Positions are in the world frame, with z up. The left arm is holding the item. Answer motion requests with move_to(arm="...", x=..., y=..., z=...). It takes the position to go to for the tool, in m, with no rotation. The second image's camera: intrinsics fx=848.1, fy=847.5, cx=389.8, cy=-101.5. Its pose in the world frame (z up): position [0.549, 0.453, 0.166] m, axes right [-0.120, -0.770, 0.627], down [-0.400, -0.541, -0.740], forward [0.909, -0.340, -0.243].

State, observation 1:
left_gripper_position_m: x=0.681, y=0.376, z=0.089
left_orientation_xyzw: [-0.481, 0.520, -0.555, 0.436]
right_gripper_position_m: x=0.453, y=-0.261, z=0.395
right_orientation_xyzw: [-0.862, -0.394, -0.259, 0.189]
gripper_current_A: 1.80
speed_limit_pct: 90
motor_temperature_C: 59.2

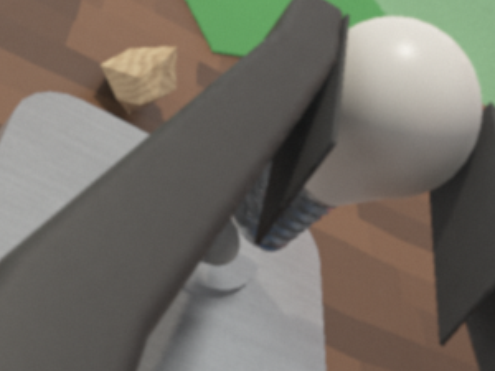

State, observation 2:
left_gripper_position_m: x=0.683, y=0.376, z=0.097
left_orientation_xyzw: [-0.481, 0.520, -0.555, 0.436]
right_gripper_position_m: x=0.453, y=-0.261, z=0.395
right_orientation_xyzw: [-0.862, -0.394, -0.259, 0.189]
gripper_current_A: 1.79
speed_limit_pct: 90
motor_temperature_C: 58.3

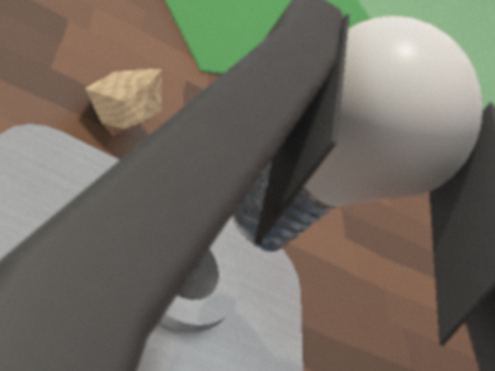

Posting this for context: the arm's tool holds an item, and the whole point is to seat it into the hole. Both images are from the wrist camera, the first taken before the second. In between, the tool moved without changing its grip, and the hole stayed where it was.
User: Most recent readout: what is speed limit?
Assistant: 90%
